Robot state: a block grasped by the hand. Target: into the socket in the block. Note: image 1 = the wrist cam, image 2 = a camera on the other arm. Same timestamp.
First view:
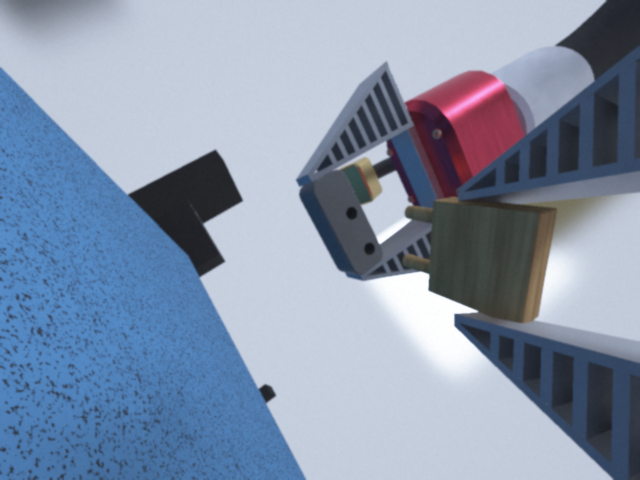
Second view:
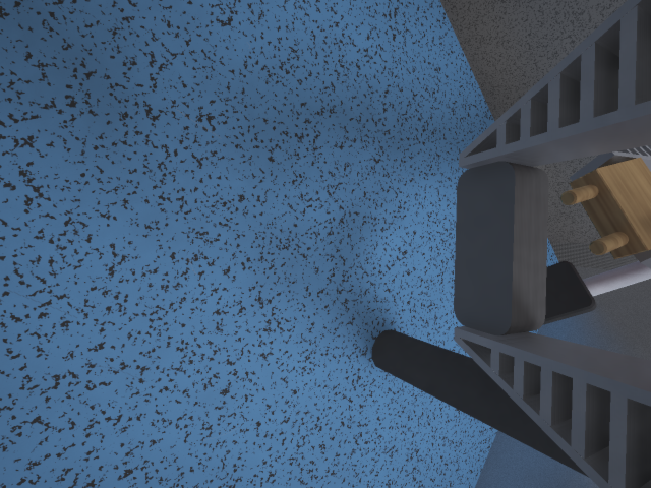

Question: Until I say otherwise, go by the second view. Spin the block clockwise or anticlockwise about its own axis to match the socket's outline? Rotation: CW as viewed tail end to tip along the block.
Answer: anticlockwise
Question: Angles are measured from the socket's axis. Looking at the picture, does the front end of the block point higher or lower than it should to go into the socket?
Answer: lower
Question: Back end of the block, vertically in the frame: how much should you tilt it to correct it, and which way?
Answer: 15°, down
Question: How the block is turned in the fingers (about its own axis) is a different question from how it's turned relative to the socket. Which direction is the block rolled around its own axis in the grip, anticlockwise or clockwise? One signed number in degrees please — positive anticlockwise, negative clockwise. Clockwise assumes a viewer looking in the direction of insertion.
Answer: +14
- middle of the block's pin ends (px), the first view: (407, 236)
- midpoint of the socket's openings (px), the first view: (360, 231)
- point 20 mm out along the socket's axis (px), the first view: (386, 229)
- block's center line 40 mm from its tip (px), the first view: (508, 262)
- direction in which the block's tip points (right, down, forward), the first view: [-0.56, -0.21, 0.80]
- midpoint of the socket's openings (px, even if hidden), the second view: (526, 228)
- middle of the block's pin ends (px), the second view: (582, 222)
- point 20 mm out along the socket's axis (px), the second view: (562, 231)
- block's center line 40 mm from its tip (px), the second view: (638, 202)
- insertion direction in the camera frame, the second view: [-0.91, -0.03, -0.41]
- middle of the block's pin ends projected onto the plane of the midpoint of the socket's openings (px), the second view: (526, 217)
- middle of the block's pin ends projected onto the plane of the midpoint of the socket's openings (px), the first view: (364, 237)
